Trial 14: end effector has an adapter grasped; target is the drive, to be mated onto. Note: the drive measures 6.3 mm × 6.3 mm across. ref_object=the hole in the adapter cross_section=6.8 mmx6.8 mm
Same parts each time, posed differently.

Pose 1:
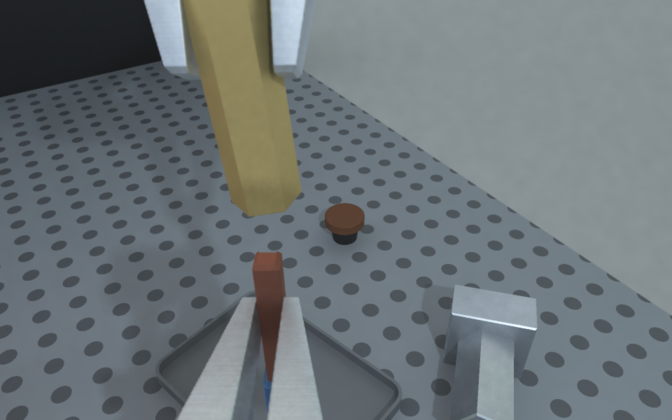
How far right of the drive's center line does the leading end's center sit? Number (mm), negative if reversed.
1.5
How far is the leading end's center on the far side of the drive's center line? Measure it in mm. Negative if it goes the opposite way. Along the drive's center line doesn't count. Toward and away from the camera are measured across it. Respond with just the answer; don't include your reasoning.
-6.7

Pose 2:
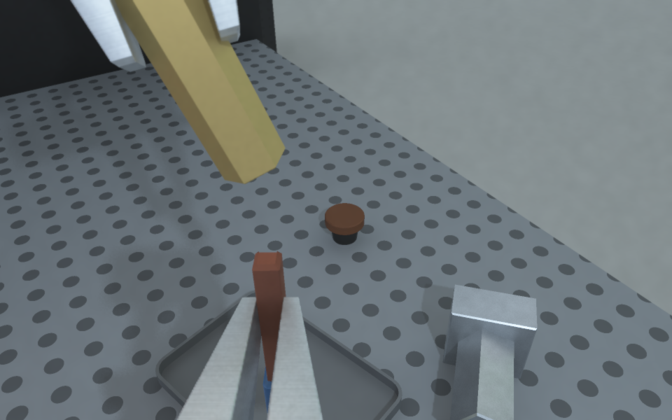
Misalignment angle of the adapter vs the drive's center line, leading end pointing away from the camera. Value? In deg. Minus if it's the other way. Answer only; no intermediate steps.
-4
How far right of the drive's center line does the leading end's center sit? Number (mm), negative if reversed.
-0.1
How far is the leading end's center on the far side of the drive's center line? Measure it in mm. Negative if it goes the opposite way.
0.0

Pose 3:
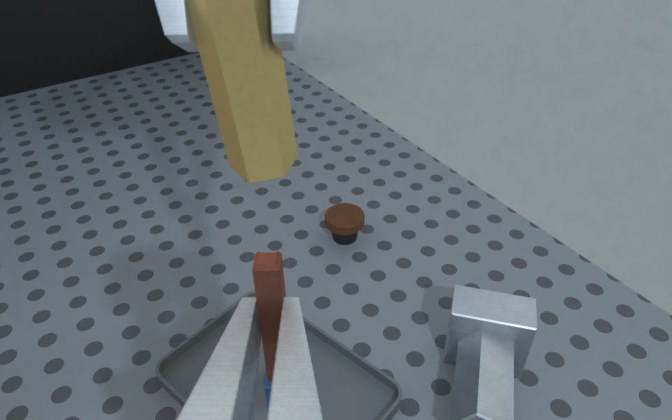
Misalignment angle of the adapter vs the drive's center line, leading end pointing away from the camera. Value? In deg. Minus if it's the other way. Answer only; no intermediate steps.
7
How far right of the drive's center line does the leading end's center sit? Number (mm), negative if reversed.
1.7
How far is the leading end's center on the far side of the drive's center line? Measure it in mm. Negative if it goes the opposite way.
-0.4

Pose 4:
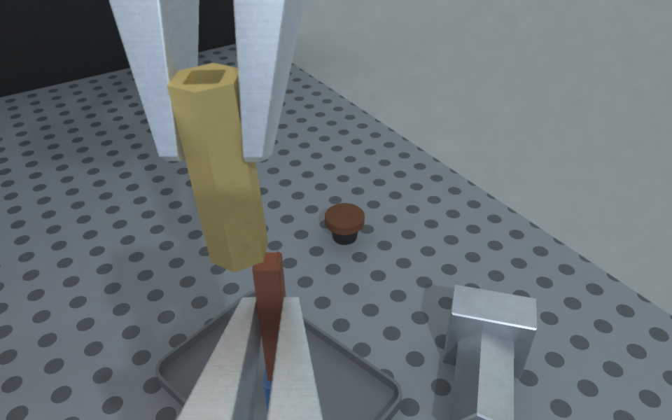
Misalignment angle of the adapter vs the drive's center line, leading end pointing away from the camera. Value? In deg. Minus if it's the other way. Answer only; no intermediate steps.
1
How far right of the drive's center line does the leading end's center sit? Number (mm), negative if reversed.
-5.8
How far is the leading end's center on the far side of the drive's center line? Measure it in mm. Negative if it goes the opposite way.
1.9

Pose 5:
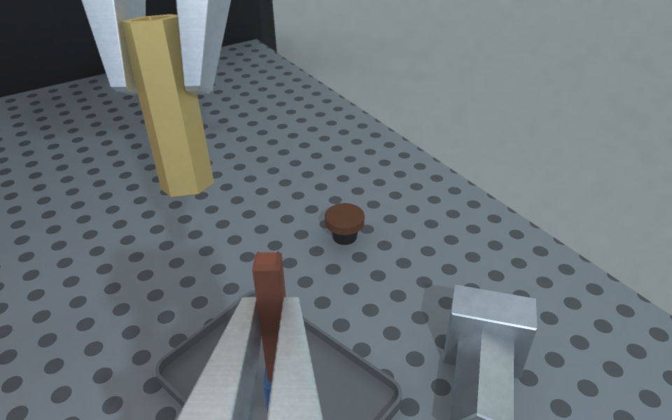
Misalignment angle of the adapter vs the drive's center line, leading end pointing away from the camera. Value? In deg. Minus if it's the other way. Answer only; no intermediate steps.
-9
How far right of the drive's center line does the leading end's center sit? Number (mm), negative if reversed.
-16.0
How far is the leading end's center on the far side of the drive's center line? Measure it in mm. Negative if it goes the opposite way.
30.1

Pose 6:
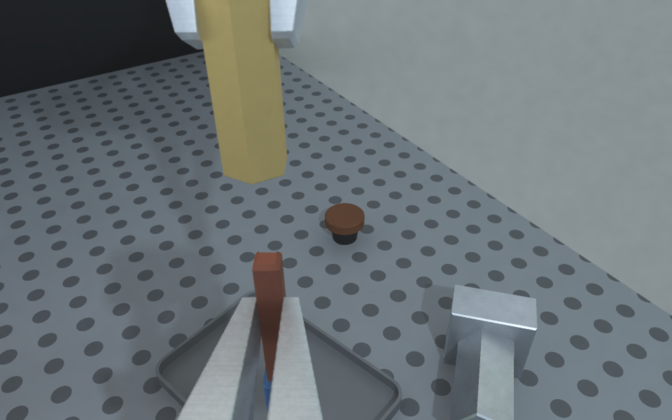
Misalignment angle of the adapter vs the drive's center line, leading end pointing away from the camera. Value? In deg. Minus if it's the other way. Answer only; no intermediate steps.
0
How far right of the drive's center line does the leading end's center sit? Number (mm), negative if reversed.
0.0
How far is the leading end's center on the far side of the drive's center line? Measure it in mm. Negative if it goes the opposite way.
0.0
